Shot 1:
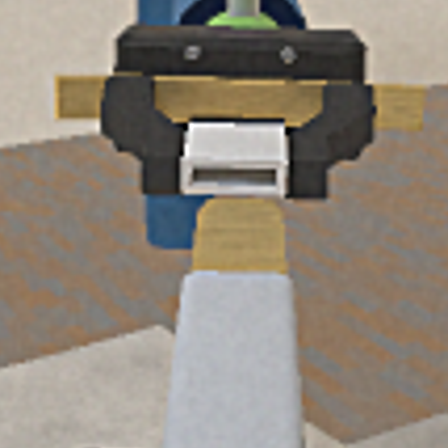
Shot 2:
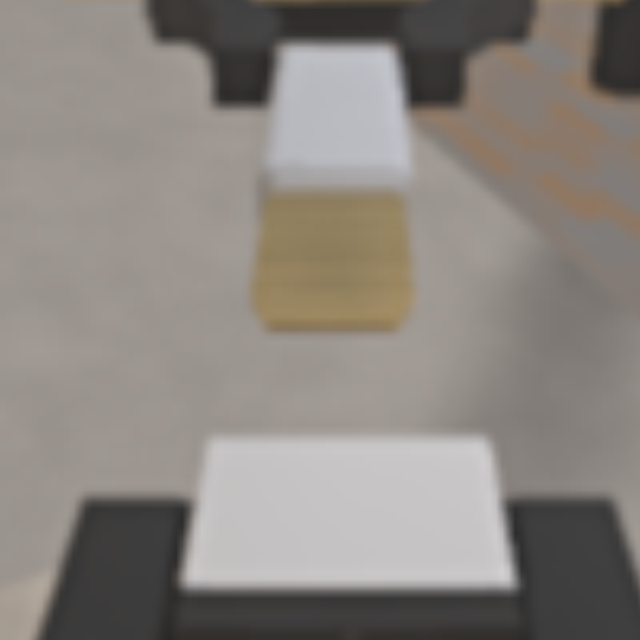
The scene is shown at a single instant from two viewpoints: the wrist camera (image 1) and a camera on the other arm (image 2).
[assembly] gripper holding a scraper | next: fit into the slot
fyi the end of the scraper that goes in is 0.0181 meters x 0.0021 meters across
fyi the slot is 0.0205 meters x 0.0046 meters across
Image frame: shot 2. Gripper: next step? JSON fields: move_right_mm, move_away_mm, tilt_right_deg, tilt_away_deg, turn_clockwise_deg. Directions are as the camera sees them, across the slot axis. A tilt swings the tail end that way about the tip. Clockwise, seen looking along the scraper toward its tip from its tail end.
{"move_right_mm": 1.7, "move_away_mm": 4.7, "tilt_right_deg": 0, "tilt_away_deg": 0, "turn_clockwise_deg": 0}
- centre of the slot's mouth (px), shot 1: [234, 177]
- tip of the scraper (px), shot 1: [240, 201]
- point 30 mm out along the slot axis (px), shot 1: [232, 232]
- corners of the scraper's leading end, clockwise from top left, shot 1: [209, 198], [272, 199], [271, 204], [209, 202]
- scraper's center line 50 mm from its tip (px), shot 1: [237, 321]
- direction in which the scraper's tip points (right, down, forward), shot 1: [0.01, -0.39, 0.92]
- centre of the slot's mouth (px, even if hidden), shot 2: [347, 483]
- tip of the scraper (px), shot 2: [331, 329]
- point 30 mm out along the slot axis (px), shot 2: [347, 345]
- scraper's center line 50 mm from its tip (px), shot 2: [335, 176]
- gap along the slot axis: 24.1 mm
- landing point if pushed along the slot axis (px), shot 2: [329, 438]
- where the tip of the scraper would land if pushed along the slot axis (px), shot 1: [242, 159]

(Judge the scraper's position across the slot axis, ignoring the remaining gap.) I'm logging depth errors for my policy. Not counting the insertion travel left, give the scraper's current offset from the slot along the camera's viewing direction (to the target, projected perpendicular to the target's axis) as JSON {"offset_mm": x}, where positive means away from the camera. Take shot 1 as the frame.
{"offset_mm": -4.7}

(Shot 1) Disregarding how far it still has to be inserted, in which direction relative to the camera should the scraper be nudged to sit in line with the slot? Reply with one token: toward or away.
away
